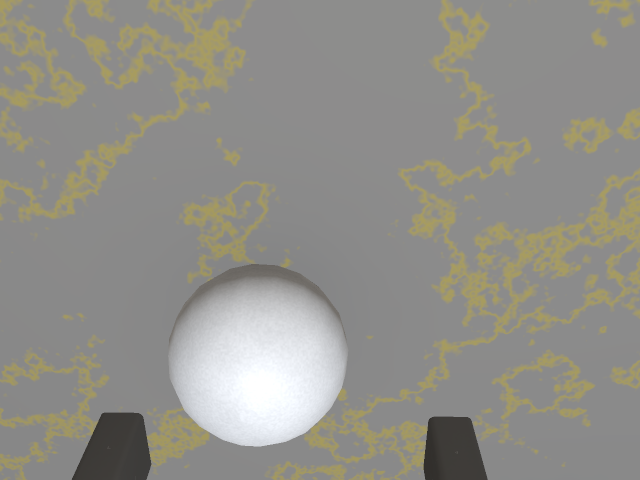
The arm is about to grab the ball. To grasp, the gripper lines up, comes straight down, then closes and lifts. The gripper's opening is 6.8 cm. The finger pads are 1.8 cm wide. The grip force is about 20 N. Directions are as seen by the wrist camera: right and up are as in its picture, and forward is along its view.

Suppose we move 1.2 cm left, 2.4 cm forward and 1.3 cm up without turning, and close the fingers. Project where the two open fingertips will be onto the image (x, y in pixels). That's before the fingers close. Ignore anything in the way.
(130, 365) and (369, 368)

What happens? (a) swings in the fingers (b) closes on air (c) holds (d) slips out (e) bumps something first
c
